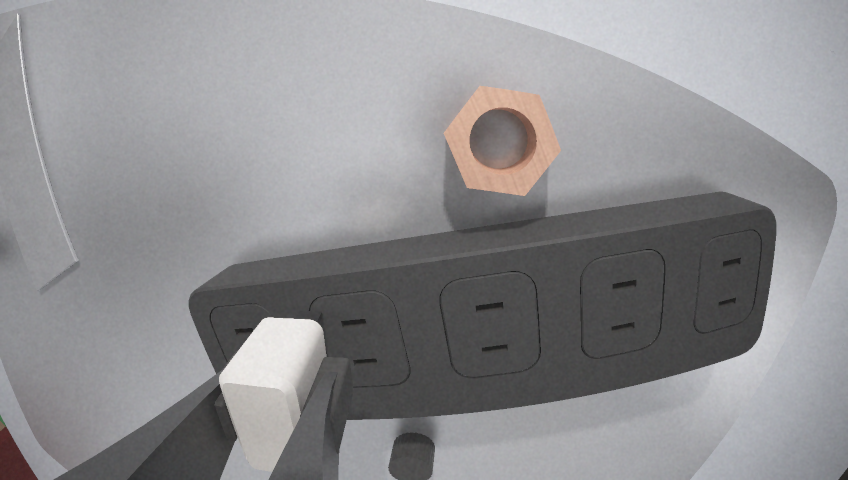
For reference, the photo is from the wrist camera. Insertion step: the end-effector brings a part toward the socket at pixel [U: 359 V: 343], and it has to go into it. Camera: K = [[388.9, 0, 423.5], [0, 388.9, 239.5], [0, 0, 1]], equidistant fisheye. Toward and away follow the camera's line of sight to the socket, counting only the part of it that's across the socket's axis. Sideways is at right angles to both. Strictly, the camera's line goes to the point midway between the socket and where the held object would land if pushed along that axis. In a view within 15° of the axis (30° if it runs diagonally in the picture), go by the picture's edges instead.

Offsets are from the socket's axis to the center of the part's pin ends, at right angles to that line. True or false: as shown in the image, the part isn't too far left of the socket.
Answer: False
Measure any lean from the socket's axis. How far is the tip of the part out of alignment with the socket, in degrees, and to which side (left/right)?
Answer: 4.2 degrees, left
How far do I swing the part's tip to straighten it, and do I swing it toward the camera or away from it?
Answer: 3.6°, toward the camera
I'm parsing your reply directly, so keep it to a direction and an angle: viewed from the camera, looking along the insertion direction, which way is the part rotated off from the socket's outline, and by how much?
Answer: clockwise 10.4°
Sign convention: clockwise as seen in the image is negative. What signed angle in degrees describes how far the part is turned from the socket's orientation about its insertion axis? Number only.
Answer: -10.4
